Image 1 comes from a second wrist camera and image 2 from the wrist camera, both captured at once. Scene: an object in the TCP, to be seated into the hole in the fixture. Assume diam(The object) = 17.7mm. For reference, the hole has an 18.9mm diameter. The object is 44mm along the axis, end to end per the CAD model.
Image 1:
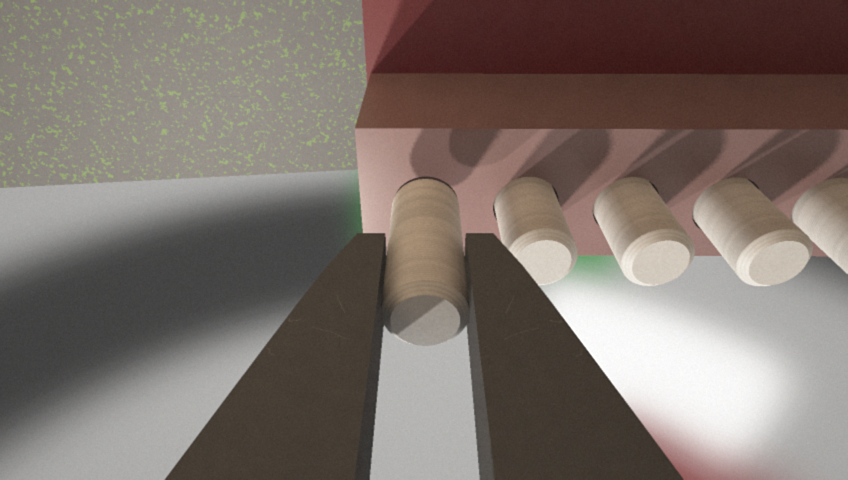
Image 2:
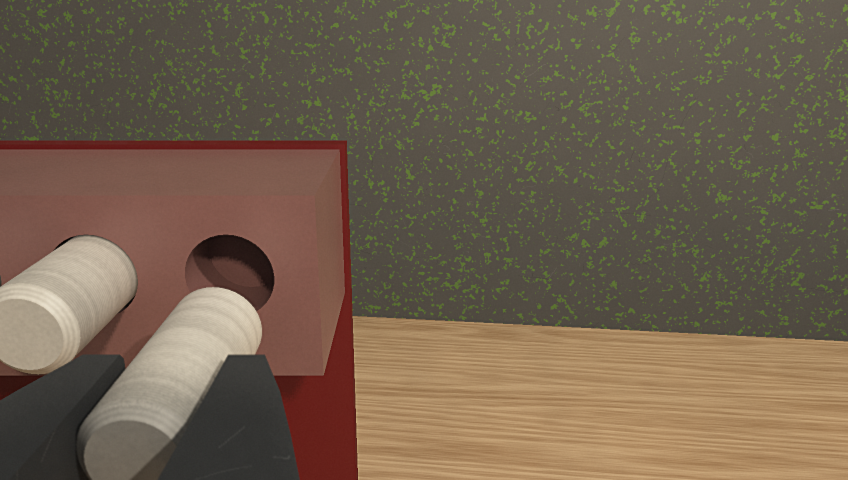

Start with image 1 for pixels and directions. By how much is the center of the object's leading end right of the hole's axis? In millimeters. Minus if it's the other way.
-0.1
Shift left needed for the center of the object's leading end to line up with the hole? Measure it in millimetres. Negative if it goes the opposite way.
-0.1
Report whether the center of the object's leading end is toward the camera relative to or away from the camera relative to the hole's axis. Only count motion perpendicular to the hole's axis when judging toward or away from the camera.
Toward
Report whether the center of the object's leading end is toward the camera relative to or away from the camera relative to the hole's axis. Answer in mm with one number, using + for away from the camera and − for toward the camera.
-6.2
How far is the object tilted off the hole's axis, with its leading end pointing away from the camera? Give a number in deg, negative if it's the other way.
0
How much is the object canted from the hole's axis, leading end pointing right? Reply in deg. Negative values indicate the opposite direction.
0
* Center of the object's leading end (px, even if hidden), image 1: (425, 204)
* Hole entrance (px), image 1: (425, 205)
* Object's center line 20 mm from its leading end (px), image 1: (425, 249)
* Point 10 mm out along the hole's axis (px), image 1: (425, 224)
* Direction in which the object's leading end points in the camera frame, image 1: [0.00, -0.57, 0.82]
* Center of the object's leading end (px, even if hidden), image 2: (219, 324)
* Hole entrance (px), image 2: (229, 277)
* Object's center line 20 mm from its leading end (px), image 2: (188, 374)
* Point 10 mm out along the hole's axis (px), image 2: (216, 295)
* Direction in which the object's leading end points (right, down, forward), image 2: [0.00, -0.32, 0.95]
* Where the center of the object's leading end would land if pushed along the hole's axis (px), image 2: (232, 303)
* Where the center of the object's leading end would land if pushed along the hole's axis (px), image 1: (425, 186)
